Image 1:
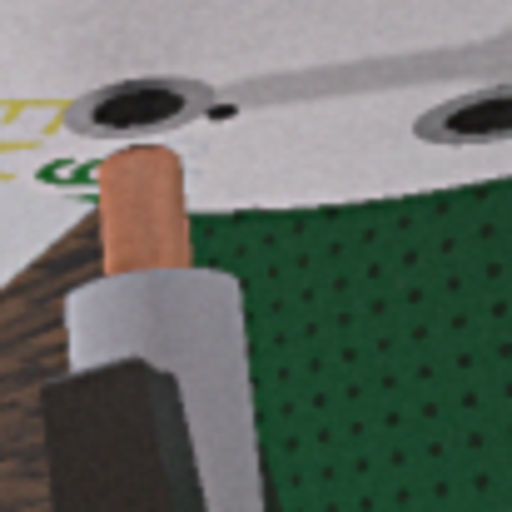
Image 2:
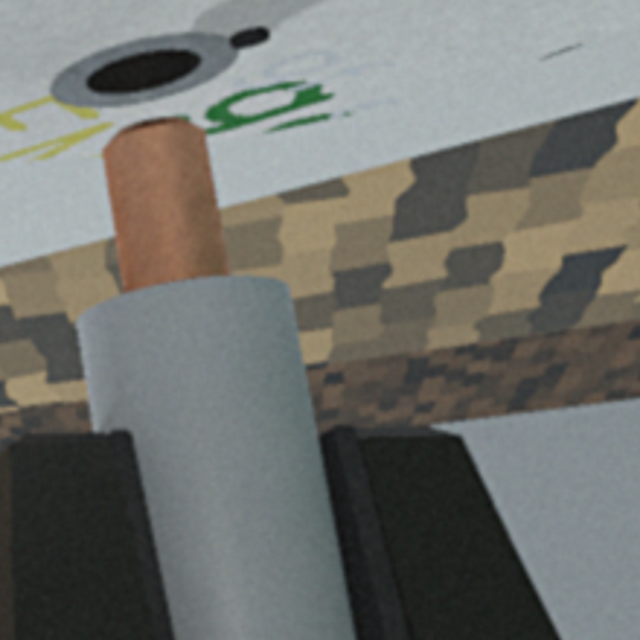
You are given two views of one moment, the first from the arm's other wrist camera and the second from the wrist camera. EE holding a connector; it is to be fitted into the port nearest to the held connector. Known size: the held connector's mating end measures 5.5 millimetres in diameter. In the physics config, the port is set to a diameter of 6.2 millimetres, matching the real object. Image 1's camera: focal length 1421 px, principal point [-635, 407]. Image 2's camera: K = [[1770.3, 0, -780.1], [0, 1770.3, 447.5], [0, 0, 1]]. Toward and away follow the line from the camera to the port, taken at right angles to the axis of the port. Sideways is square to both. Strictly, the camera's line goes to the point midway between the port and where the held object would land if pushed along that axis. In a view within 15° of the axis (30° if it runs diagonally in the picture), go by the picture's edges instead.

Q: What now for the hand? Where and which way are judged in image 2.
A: It's lined up and straight, so slide it straight in.

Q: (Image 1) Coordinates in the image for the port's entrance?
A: [137, 108]

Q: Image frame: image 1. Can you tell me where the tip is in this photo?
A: [138, 154]

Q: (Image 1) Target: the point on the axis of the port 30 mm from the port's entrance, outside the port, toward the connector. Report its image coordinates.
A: [171, 504]

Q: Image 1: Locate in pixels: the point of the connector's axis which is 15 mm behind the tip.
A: [155, 348]

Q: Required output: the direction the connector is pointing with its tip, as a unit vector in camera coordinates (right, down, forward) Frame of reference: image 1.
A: [0.06, -0.96, 0.26]

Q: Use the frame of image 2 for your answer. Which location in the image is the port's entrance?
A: [142, 71]

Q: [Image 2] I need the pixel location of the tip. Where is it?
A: [150, 129]

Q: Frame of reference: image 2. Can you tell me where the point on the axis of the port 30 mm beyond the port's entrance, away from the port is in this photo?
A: [226, 570]

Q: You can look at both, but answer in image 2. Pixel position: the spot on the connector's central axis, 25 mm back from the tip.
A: [221, 546]

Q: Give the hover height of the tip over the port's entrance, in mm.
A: 4 mm

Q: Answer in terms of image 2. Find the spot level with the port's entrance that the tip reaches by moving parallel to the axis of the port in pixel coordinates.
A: [141, 73]

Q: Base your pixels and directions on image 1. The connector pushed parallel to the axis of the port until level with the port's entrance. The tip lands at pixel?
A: [134, 109]
